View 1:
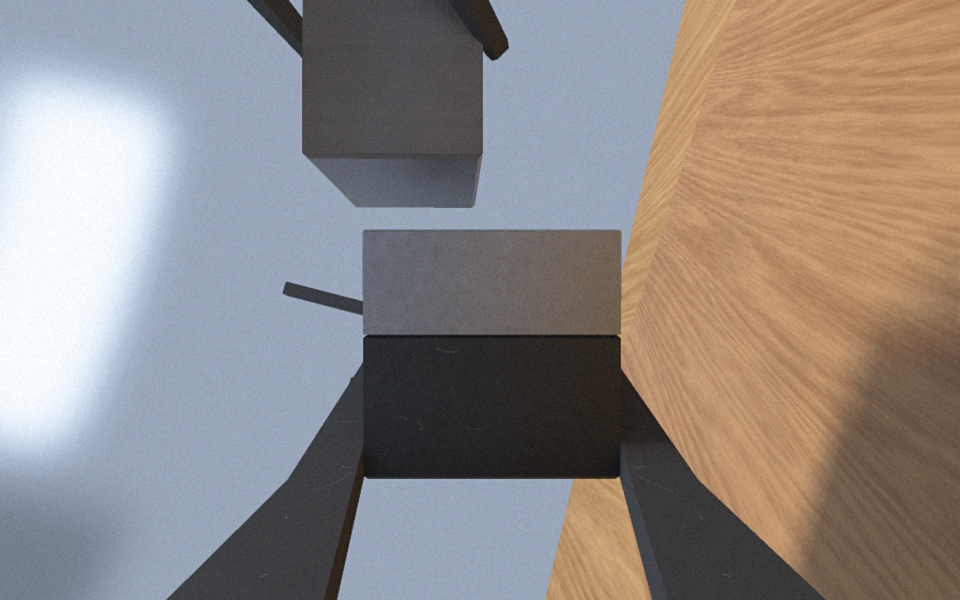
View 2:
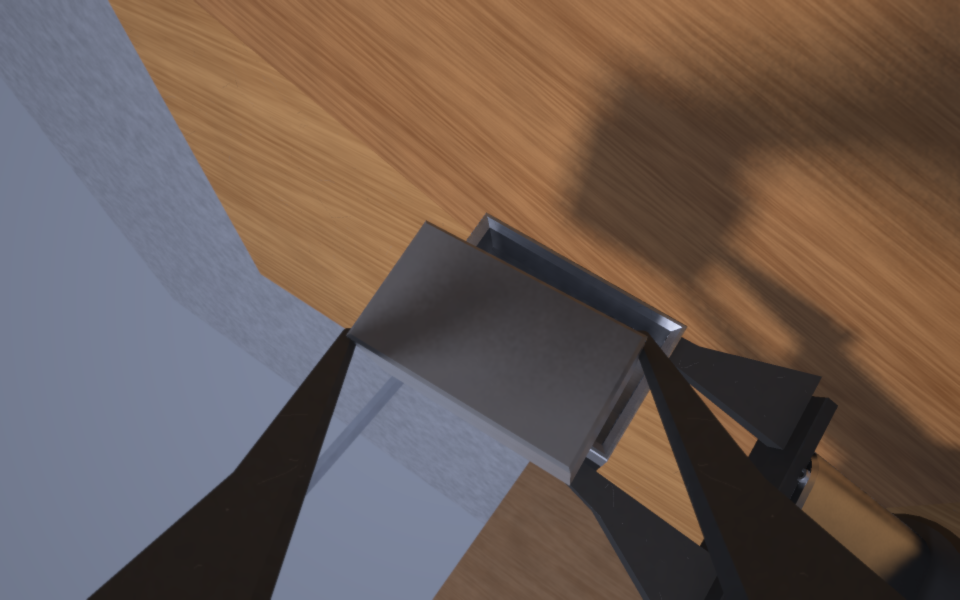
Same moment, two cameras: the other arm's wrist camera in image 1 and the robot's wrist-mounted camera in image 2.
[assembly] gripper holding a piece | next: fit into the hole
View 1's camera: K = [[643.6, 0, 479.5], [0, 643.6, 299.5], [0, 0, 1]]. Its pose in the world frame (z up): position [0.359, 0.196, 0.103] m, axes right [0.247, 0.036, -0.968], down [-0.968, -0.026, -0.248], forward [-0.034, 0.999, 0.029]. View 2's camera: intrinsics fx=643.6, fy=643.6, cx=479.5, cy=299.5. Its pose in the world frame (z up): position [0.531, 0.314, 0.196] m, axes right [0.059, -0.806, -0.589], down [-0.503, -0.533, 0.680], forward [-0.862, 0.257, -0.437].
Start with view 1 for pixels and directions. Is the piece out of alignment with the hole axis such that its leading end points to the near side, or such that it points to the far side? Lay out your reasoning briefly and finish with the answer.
Leading end at (405, 187)
30 mm back along its center line: (405, 56)
If it were straight, that would be at (405, 54)
The difference has a component of 2.1 px to the far side
At about 1.59 px/mm, that's 2.1 / 1.59 = 1.3 mm
Its tail end leans asin(1.3 / 30) = 2° that way, so its leading end points to the near side
=> Near side

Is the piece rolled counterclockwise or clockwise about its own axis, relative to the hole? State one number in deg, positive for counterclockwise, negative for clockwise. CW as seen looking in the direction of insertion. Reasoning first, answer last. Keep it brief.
Across its leading end, its midline runs from (336, 187) to (474, 188)
Matched to the hole, that would run from (337, 187) to (474, 187)
So it's rolled about 2° counterclockwise
=> +2

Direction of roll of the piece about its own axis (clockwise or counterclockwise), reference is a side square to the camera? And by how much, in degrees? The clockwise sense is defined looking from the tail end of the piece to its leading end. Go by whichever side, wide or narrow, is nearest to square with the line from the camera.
Clockwise, 5°

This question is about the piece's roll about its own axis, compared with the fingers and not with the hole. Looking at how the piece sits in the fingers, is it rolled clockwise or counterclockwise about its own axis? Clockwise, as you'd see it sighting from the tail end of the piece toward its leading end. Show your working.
Across its leading end, its midline runs from (336, 187) to (474, 188)
Square in the fingers, that would run from (340, 180) to (463, 194)
So it's rolled about 31° clockwise
=> Clockwise
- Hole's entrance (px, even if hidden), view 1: (489, 242)
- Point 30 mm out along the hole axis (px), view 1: (489, 109)
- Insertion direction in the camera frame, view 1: [0.00, 1.00, 0.03]
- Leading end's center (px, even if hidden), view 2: (505, 372)
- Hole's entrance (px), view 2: (542, 327)
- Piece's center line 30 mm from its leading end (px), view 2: (493, 341)
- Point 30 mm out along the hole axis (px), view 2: (542, 293)
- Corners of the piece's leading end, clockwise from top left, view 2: (451, 278), (627, 375), (568, 481), (389, 370)
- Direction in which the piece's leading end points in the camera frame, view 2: [0.12, 0.34, 0.93]
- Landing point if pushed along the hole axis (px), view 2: (507, 382)
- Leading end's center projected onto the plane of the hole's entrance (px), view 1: (405, 241)

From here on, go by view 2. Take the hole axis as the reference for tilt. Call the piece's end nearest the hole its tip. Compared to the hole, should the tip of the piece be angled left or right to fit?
Left.
